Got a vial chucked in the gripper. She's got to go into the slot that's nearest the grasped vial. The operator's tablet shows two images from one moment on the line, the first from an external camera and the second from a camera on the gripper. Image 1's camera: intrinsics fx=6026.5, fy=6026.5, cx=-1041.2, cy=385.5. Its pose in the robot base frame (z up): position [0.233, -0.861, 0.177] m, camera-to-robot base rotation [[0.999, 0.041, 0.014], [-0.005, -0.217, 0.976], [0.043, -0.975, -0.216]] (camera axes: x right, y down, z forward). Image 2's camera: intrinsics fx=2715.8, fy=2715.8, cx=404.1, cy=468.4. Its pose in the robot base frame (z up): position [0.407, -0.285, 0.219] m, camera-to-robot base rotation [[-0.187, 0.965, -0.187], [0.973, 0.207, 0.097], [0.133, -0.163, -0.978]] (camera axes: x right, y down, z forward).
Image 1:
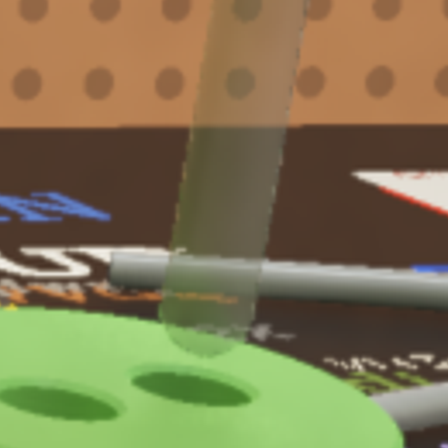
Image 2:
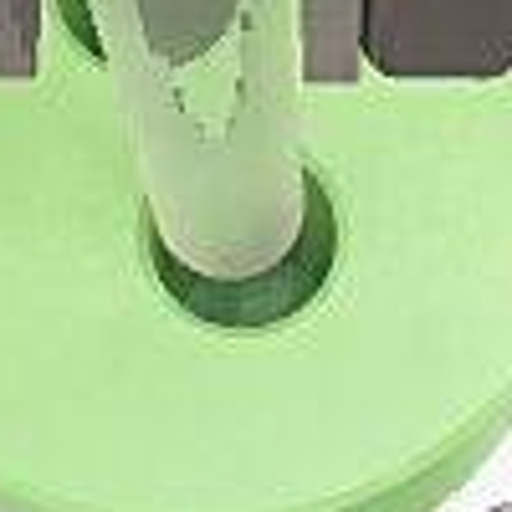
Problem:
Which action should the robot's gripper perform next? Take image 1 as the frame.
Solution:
It's lined up and straight, so slide it straight in.
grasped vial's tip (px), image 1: [199, 353]
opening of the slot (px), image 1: [192, 384]
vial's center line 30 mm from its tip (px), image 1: [250, 60]
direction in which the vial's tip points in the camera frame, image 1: [-0.10, 0.95, 0.31]
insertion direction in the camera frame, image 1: [-0.10, 0.95, 0.31]
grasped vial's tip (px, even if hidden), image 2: [231, 220]
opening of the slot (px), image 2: [242, 233]
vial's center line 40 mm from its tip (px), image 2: [198, 33]
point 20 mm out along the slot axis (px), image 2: [232, 156]
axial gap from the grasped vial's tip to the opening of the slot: 3.4 mm
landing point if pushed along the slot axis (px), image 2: [233, 232]
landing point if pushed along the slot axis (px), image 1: [193, 386]

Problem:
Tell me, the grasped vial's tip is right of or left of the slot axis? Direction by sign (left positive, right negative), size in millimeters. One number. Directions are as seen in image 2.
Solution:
0.6
